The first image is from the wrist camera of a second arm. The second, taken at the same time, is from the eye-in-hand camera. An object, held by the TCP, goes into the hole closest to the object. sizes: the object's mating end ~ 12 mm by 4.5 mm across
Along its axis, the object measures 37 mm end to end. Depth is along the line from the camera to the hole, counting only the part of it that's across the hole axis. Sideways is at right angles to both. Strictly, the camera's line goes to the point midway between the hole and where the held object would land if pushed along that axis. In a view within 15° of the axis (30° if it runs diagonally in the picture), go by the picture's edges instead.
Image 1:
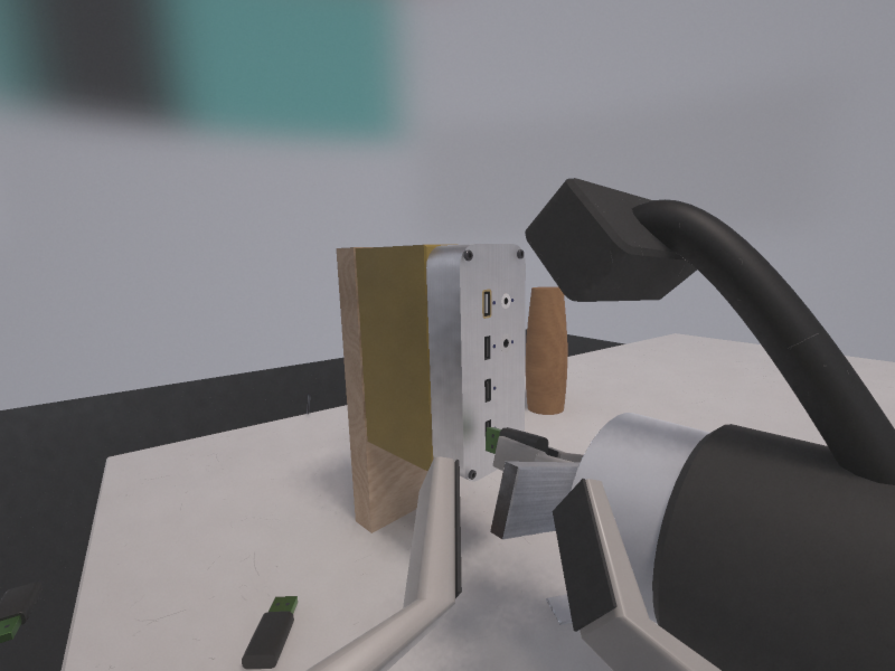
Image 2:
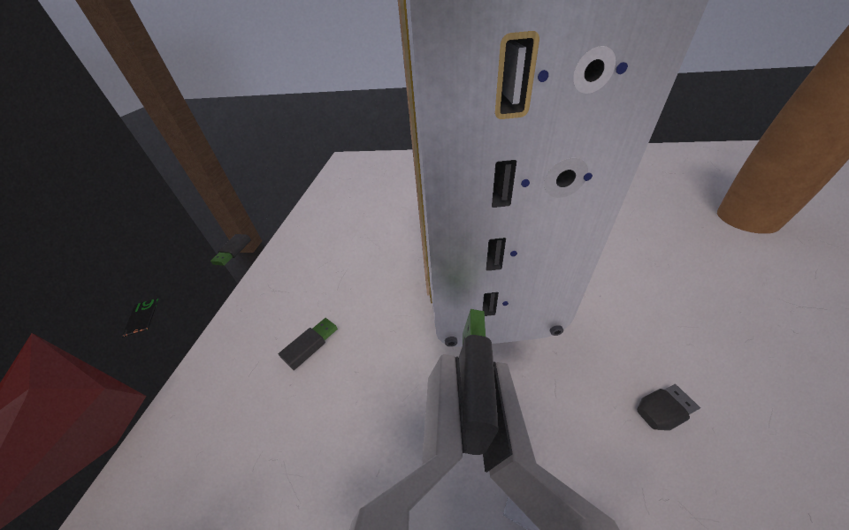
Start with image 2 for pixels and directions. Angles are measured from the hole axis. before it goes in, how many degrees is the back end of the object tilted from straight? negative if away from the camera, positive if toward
+10°

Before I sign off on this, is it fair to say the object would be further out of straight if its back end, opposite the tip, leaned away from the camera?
No

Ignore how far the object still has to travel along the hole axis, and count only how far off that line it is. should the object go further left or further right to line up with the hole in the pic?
further right

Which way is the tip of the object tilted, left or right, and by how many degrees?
Right, 8 degrees

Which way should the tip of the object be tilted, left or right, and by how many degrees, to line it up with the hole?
Left, 8 degrees

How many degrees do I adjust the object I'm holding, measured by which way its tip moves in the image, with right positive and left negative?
-8°

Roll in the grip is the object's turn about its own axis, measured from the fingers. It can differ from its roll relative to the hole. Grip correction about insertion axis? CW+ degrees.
+7°

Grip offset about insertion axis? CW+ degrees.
-7°

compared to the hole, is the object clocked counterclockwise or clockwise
clockwise
